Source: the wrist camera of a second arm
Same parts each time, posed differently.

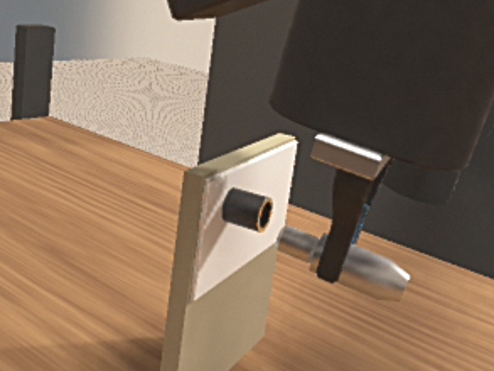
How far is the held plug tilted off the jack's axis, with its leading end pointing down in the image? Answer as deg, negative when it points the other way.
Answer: -6

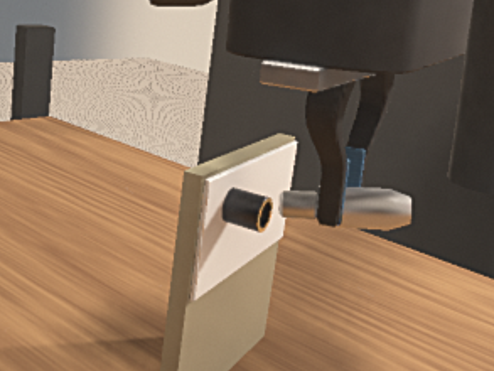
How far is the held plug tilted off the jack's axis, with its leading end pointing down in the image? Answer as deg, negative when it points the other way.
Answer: 13

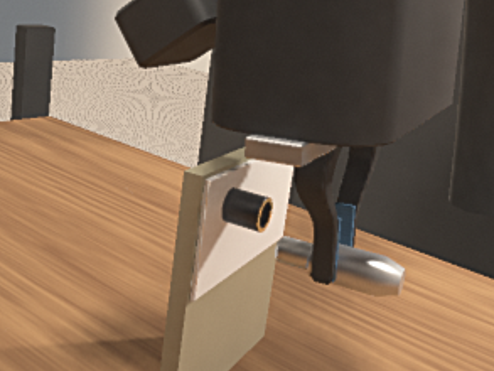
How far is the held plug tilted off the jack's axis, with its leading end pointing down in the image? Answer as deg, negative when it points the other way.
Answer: 2

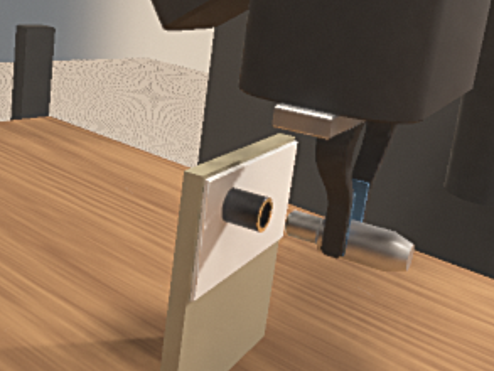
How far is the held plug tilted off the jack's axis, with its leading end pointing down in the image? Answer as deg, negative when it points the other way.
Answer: 0

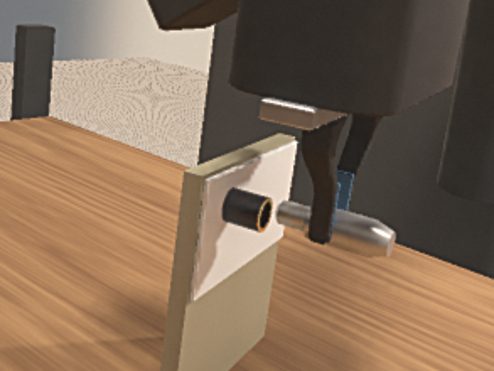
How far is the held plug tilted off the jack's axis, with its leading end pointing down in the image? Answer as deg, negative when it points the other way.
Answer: 0

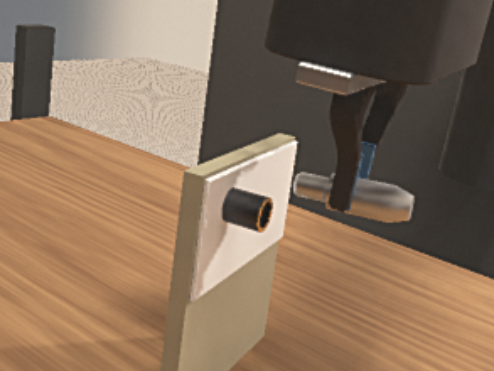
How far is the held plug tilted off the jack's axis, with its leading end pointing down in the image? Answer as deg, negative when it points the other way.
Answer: 3

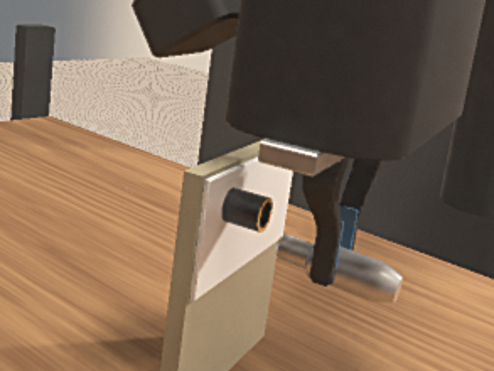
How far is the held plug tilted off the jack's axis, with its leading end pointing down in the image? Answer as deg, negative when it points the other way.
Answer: -3

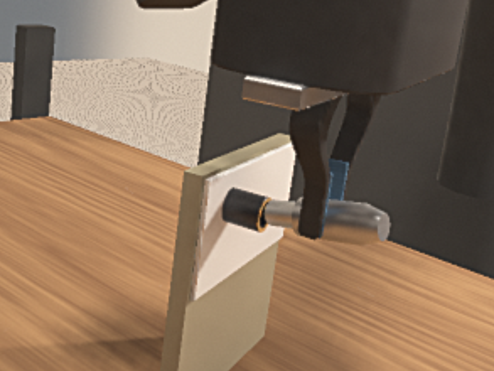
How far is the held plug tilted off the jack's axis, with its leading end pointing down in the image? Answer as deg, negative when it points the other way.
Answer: 7
